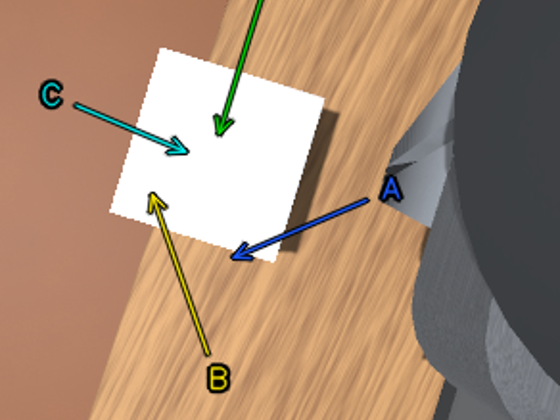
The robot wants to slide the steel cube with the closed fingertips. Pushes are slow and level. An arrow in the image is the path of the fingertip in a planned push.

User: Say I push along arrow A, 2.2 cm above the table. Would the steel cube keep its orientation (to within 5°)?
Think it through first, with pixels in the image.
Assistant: The push goes from (366, 200) to (234, 257).
In the image, it goes mostly left.
The center of mass is at (213, 160).
The push's line passes below the center of mass.
Pushing left, below the center of mass, turns it clockwise.
Answer: No
